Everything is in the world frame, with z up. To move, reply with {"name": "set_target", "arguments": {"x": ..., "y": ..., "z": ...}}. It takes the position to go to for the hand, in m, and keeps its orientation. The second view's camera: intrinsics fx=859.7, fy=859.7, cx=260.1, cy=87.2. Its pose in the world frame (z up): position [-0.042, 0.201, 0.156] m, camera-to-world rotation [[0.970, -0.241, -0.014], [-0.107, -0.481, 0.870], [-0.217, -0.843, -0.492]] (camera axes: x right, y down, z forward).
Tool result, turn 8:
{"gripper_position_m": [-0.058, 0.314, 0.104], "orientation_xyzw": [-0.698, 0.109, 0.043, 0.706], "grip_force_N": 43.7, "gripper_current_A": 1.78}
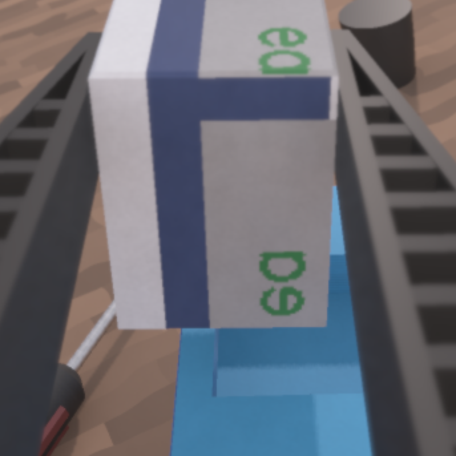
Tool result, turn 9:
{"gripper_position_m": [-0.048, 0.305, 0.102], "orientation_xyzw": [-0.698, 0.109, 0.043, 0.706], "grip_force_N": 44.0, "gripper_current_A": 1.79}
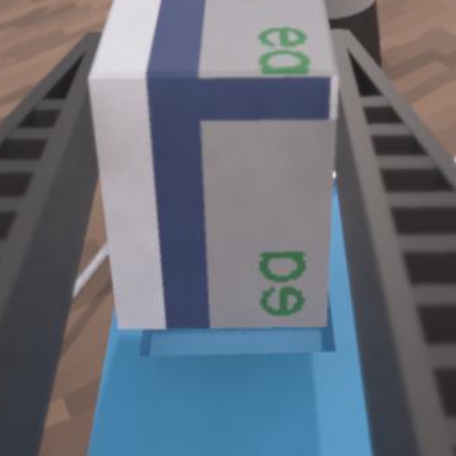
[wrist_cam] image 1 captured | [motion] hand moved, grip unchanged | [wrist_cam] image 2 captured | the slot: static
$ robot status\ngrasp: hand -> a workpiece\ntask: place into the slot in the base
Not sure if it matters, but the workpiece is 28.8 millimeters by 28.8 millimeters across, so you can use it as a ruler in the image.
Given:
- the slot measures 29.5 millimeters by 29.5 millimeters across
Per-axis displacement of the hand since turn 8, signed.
[0.010, -0.009, -0.002]
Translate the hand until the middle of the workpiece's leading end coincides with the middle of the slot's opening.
{"name": "set_target", "arguments": {"x": -0.048, "y": 0.310, "z": 0.092}}
